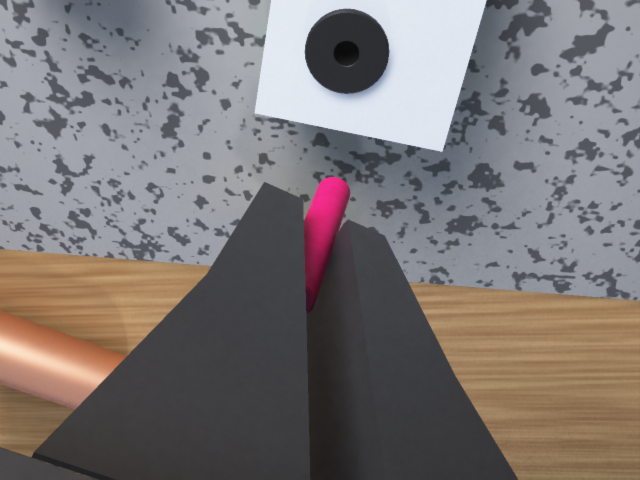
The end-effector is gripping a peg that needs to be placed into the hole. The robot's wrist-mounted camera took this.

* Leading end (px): [334, 191]
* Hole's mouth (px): [346, 53]
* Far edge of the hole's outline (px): [344, 65]
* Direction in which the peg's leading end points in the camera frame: [0.18, -0.49, 0.85]
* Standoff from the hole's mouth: 59.5 mm
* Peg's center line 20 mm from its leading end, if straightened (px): [324, 255]
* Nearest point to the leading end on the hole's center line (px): [325, 163]
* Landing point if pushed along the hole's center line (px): [352, 74]

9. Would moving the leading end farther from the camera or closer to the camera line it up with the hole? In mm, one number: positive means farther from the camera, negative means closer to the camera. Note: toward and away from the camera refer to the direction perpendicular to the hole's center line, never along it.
-4.6

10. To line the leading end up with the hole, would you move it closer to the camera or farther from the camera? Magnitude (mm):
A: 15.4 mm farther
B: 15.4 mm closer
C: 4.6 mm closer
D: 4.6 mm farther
C

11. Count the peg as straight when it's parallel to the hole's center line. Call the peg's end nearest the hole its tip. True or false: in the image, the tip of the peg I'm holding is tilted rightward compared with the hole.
True

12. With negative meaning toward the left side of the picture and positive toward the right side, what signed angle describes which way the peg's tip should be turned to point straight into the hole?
-5.4°
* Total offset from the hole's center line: 5.0 mm
